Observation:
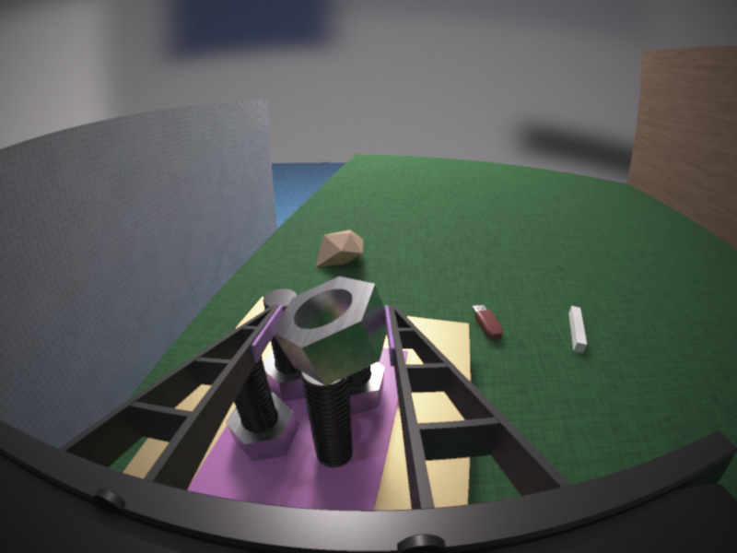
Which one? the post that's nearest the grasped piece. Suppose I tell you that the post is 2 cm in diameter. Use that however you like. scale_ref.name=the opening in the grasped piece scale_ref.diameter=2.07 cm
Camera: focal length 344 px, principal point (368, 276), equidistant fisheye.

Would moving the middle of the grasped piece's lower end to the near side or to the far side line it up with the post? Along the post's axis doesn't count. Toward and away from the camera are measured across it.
Far side
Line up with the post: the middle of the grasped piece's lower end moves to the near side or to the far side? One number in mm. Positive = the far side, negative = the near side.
8.7
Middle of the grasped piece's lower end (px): (342, 345)
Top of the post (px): (324, 368)
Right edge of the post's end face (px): (346, 367)
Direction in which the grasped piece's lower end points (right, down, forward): [0.33, 0.82, 0.46]
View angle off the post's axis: 46.1°
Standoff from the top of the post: 18.7 mm
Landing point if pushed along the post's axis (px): (344, 382)
